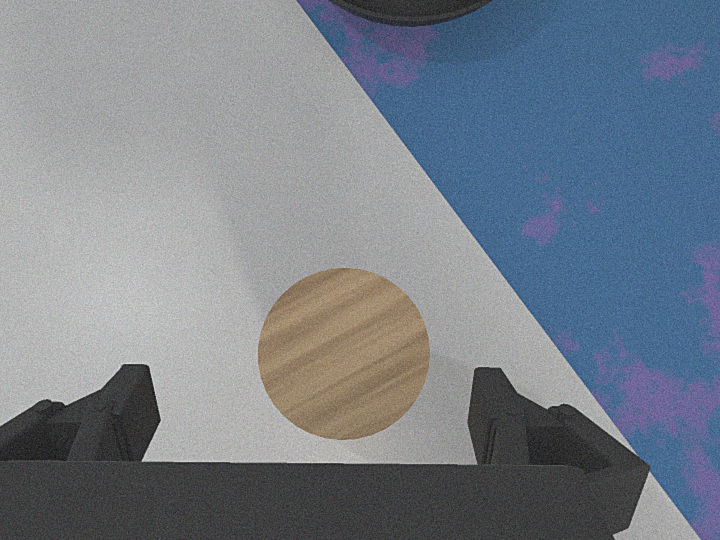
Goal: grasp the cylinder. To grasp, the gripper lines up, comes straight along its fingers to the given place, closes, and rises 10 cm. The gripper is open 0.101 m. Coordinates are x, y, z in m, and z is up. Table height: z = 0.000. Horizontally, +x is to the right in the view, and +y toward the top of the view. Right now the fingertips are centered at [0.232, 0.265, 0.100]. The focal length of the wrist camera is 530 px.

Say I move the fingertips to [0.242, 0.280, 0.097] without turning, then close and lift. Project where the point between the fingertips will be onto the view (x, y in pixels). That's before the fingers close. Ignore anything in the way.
[343, 348]

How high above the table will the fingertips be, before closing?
0.097 m

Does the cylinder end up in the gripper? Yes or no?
Yes

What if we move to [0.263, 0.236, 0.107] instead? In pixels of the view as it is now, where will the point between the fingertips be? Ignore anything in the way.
[413, 494]
